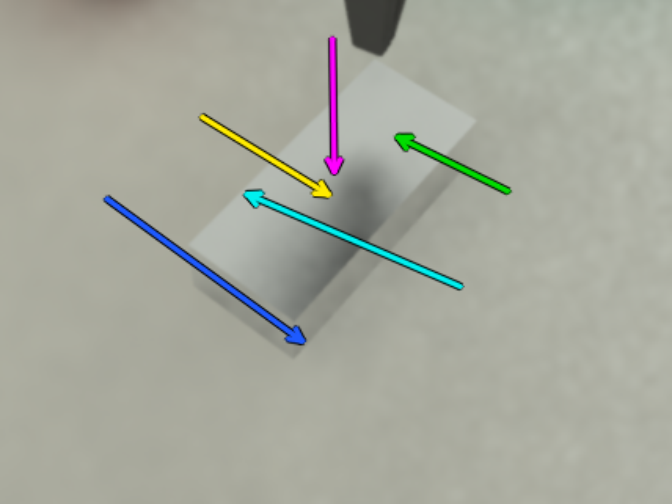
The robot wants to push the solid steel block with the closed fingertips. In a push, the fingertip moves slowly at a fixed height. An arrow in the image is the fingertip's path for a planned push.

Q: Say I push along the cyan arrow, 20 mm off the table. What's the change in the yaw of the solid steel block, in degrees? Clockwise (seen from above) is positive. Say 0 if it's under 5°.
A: 46
